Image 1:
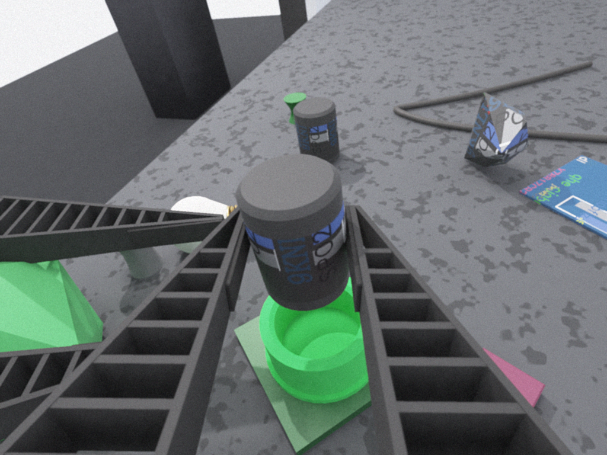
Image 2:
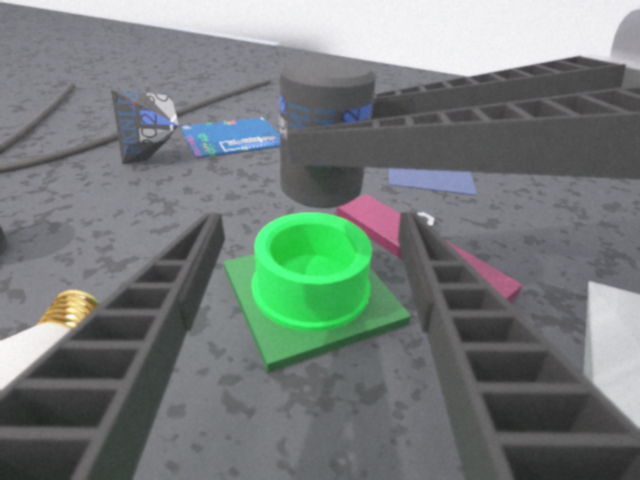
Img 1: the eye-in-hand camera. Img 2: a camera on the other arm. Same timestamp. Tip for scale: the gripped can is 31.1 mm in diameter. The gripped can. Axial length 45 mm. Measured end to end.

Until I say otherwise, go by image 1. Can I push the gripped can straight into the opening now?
Yes. It's lined up and straight, so push it straight in.
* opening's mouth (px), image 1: [316, 315]
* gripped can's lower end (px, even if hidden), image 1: [307, 278]
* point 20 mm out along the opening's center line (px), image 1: [310, 285]
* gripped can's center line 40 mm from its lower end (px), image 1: [289, 193]
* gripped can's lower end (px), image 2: [320, 189]
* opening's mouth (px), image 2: [313, 244]
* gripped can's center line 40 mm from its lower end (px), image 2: [327, 82]
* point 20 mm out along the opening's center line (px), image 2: [315, 203]
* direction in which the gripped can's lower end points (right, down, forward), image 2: [-0.05, 0.81, 0.58]
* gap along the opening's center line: 26.4 mm
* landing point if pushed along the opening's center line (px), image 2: [317, 244]
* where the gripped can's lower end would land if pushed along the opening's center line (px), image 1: [316, 318]
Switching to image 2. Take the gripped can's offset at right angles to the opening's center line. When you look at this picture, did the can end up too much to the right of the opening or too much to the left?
right
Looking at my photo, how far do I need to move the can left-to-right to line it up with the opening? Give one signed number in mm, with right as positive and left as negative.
-1.6 mm
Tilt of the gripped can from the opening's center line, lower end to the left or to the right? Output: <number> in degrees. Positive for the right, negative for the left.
0
